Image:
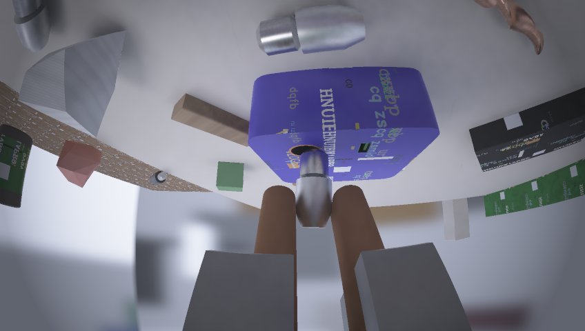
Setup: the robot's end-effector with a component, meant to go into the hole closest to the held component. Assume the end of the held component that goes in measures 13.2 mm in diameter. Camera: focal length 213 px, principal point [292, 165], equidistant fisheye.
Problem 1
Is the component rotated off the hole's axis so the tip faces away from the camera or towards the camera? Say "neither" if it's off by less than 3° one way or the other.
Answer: neither
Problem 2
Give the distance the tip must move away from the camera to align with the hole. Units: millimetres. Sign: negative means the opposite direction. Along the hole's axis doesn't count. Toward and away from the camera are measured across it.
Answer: 2
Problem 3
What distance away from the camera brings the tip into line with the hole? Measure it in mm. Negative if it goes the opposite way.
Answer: 2
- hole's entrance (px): [305, 150]
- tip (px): [314, 152]
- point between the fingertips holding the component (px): [313, 203]
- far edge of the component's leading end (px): [314, 155]
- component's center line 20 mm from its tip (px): [313, 194]
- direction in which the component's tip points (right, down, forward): [0.04, -0.95, 0.31]
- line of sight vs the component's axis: 68°
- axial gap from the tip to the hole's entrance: 2 mm
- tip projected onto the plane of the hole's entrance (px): [314, 149]
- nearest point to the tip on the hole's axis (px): [305, 153]
